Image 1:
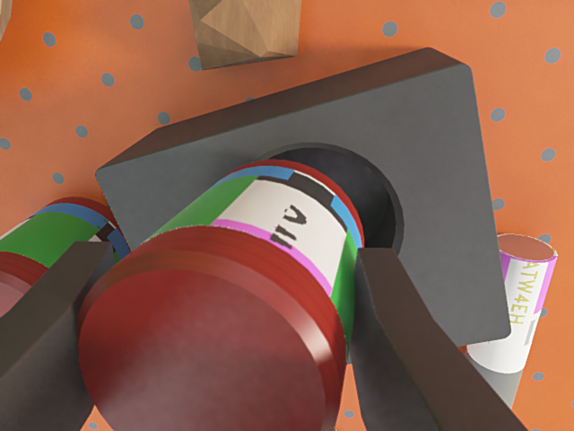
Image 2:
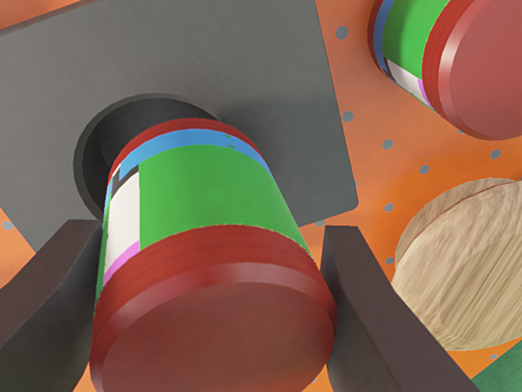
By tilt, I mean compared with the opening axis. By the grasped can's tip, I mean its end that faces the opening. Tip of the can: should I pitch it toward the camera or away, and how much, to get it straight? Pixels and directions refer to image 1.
Toward, 2°
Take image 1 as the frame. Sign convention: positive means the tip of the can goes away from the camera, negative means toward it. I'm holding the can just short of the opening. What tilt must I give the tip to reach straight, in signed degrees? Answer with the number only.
-2
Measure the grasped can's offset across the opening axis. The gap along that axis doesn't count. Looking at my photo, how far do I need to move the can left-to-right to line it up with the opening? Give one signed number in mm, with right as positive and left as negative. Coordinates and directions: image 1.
+7.8 mm
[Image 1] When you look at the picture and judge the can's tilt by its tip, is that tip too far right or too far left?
The tip is too far right.
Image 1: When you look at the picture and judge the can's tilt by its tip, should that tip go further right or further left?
The tip should go further left.
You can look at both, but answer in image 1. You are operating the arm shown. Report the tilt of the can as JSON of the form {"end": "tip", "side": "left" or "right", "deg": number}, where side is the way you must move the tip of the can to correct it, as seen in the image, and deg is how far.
{"end": "tip", "side": "left", "deg": 7}
